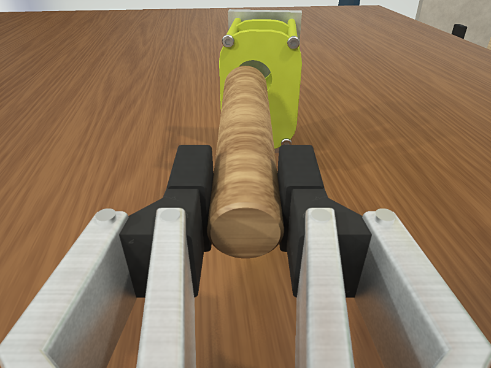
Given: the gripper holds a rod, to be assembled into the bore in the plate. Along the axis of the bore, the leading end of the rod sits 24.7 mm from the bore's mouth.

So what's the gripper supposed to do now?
Swing the rod's back end 5° to the left, pivoting on its tip. Shift the rod 3 mm to the right and 4 mm further from the camera. Then push it straight in.
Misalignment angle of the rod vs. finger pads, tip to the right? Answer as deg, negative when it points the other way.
0
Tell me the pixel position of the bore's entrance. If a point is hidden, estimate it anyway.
(252, 79)
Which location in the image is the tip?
(245, 86)
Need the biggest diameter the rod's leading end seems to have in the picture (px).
38 px
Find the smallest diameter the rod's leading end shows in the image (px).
36 px
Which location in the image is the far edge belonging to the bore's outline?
(249, 97)
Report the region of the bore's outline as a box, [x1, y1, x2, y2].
[234, 60, 272, 97]
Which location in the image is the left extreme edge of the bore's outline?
(234, 75)
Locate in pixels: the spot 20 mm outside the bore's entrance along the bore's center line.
(250, 92)
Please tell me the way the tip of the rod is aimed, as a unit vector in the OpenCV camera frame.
[0.00, -0.59, 0.81]
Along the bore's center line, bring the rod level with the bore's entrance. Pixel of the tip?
(249, 70)
